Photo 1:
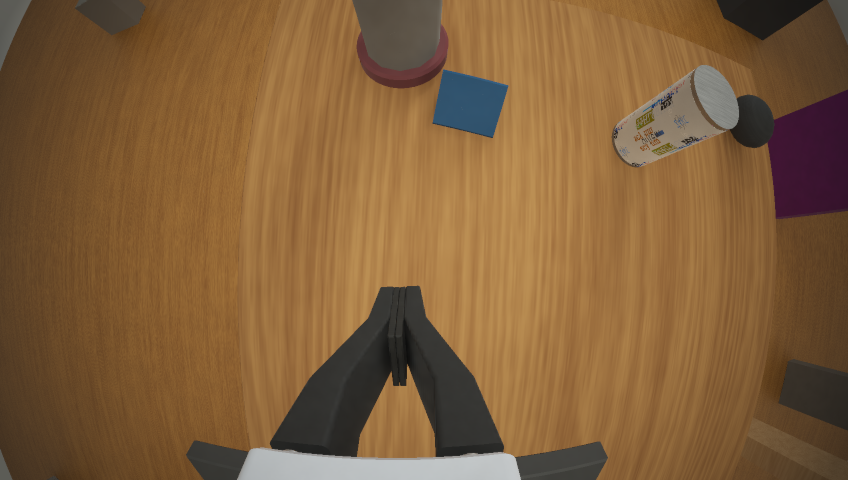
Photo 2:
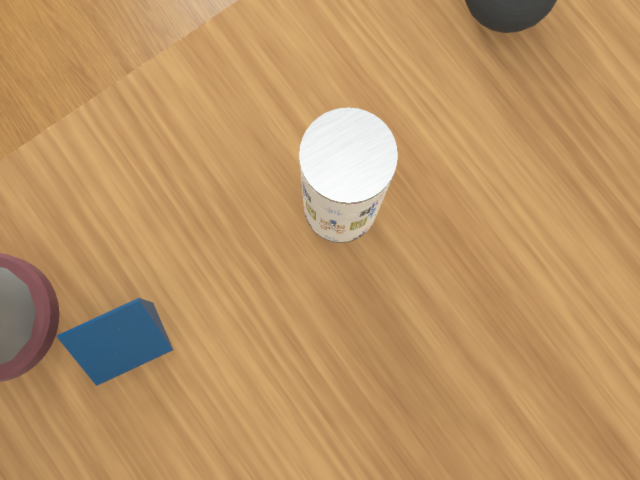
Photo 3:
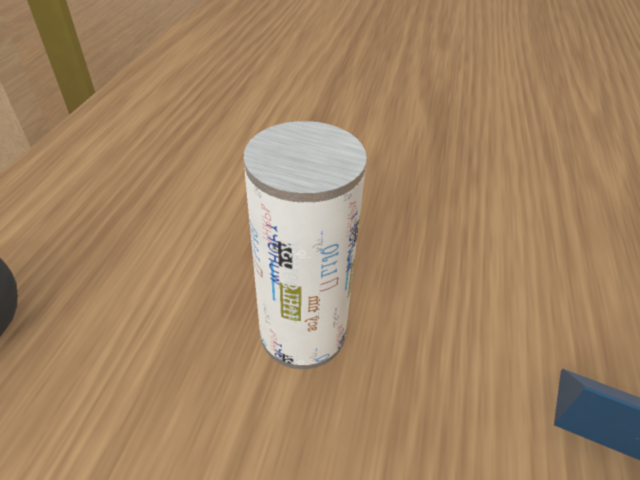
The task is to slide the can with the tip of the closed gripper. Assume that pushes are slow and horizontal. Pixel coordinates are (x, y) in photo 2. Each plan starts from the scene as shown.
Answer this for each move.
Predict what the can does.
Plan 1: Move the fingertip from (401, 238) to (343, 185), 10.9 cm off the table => It starts to tip over.
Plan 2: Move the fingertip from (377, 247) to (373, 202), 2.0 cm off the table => It slides along, and stays upright.
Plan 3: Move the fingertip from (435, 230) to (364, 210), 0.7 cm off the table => It slides along, and stays upright.
